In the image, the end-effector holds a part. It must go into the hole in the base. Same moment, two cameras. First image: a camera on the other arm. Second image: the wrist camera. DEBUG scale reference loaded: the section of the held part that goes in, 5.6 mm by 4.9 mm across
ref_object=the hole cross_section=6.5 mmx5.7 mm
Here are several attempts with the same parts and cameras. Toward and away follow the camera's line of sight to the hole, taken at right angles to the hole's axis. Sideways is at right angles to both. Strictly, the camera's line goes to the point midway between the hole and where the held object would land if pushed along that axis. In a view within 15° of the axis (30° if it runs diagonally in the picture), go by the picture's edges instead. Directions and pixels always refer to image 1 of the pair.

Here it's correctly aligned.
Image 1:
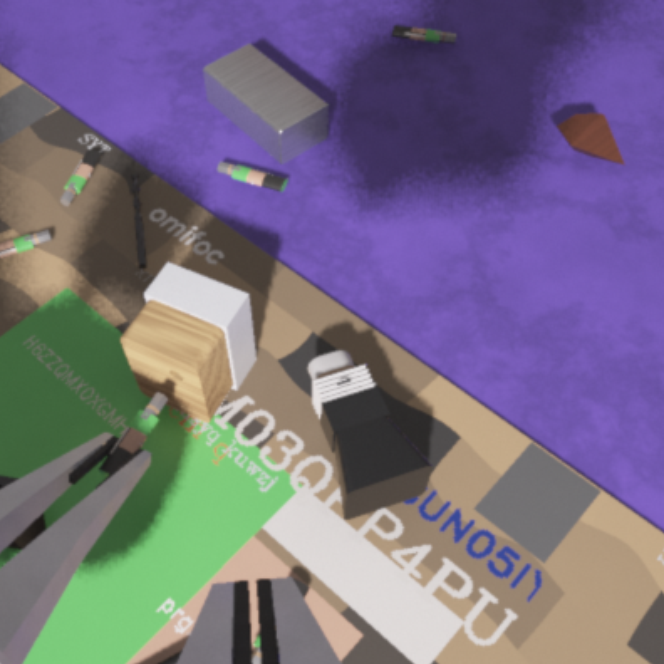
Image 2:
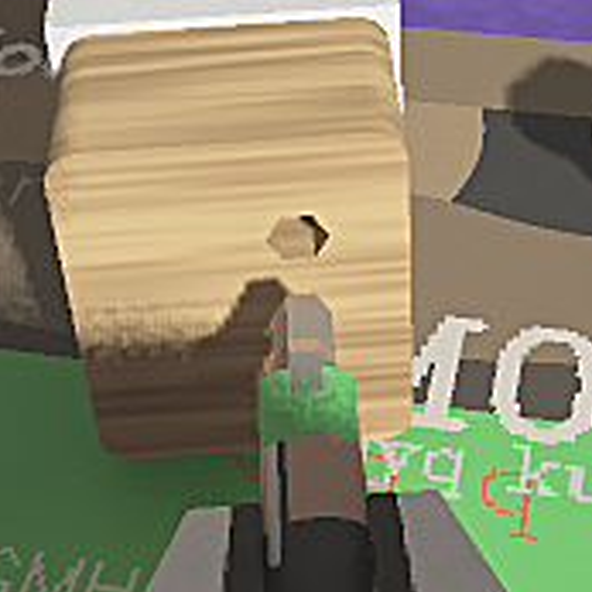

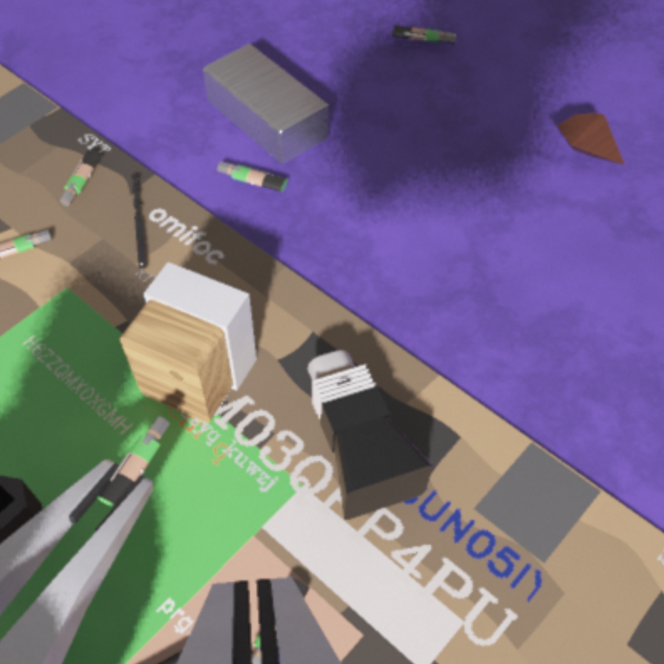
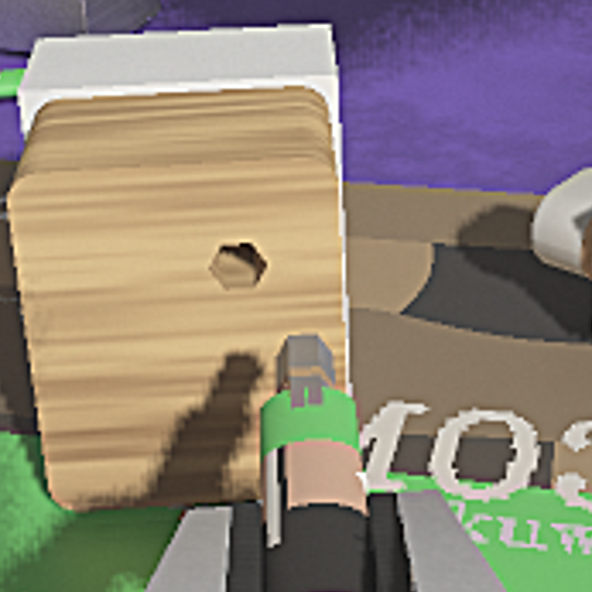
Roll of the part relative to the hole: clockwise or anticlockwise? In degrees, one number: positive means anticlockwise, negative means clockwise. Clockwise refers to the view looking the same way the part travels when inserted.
1

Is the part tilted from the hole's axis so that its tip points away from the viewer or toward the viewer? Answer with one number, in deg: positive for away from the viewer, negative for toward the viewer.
0
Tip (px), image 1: (163, 420)
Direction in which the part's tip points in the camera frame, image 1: [0.46, -0.78, 0.42]
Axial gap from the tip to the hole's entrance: 19.8 mm

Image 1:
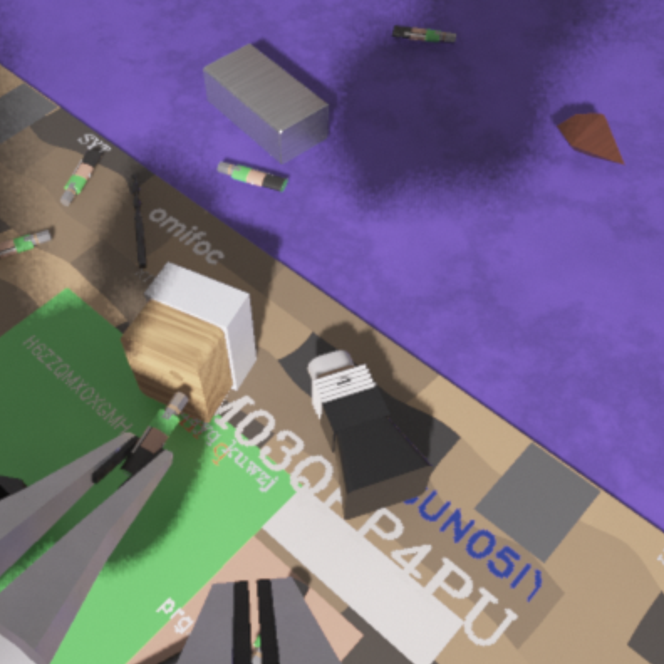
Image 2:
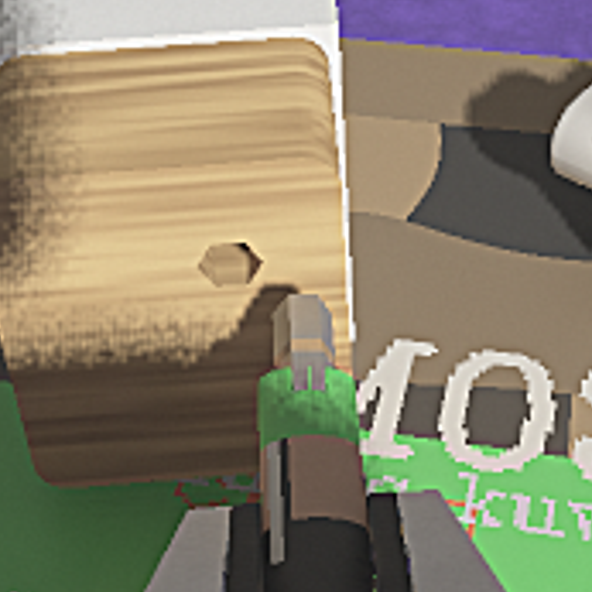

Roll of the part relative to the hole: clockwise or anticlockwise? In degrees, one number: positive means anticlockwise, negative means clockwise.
-6

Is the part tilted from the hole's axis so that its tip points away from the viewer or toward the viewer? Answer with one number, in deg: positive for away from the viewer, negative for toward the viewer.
0
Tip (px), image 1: (182, 396)
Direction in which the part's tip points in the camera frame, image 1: [0.46, -0.78, 0.42]
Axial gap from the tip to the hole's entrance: 6.8 mm

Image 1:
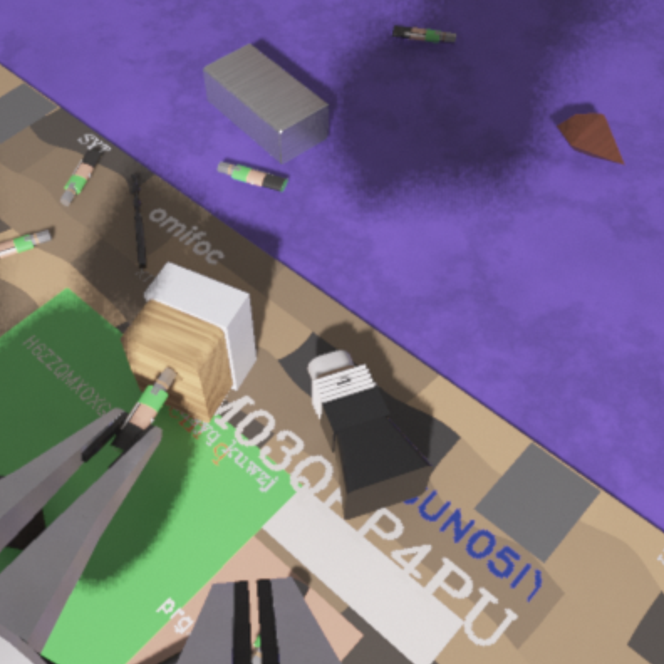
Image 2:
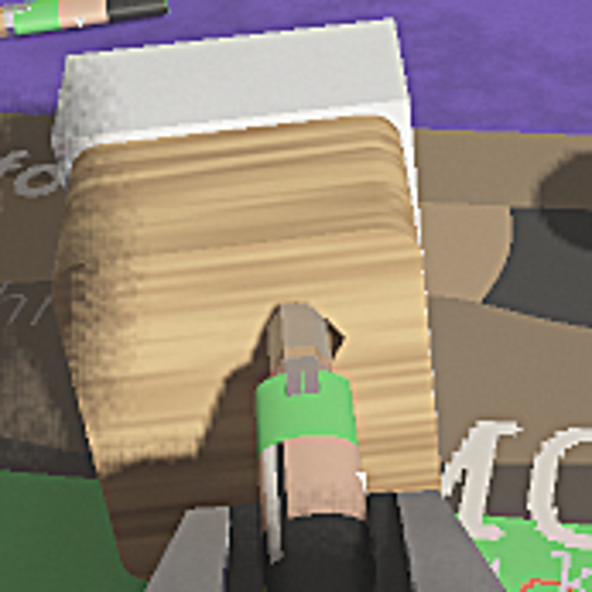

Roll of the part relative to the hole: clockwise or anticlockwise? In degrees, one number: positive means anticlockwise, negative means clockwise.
-3

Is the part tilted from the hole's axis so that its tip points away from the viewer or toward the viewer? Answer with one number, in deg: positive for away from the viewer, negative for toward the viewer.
-1
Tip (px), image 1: (170, 371)
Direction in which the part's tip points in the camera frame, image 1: [0.44, -0.80, 0.41]
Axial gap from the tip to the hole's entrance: 1.3 mm

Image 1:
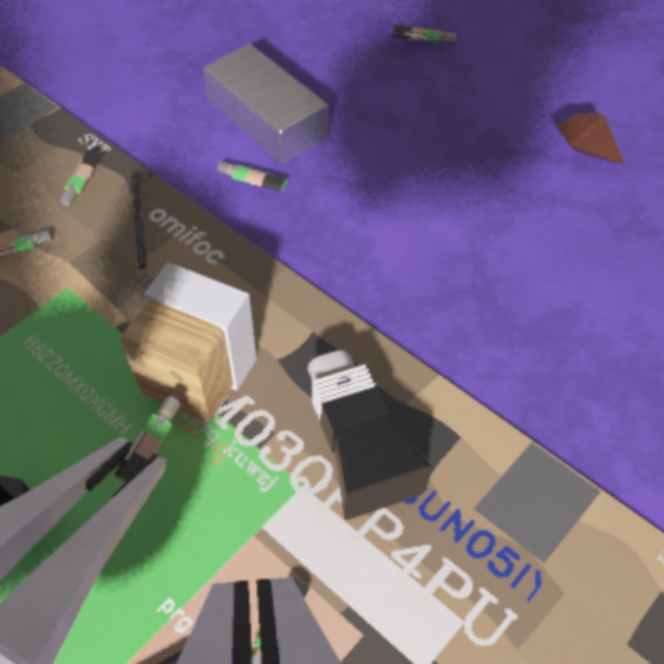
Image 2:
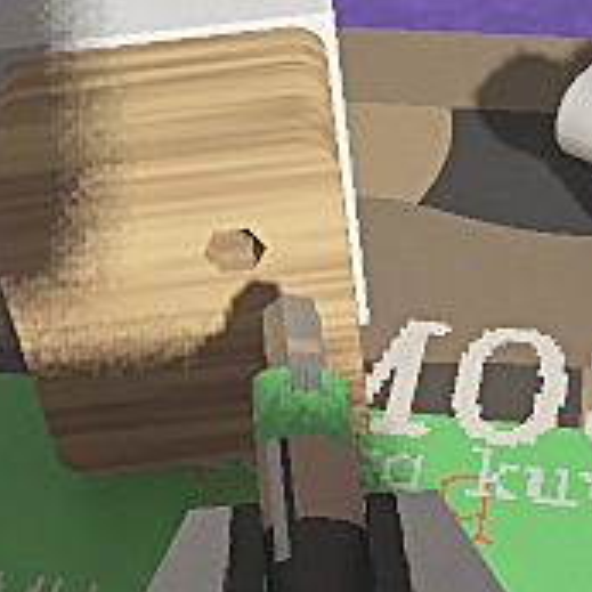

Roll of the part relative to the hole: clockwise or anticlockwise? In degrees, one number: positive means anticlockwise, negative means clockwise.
-18
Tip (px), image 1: (174, 400)
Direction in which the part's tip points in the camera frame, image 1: [0.42, -0.80, 0.43]
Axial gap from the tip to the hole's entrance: 10.3 mm

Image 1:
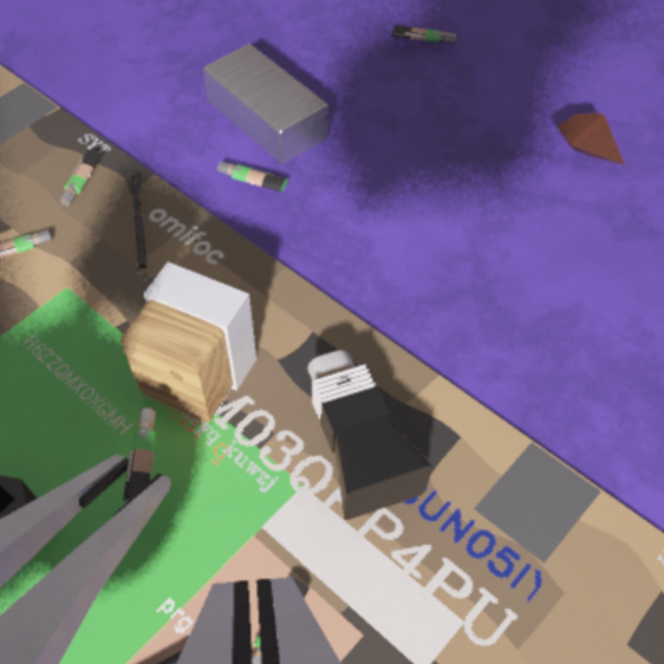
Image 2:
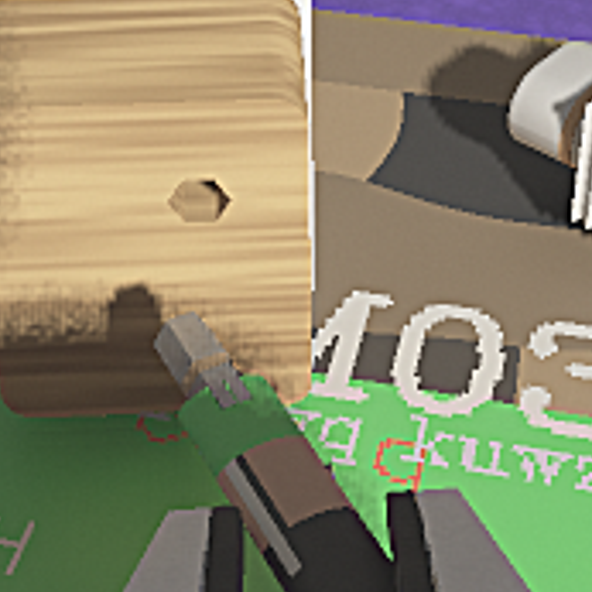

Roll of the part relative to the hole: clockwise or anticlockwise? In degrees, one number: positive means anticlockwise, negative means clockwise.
-2

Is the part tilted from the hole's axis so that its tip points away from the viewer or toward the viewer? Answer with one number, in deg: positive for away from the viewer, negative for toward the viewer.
11
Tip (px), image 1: (148, 411)
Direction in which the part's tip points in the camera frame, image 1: [0.04, -0.87, 0.49]
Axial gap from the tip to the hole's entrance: 18.3 mm
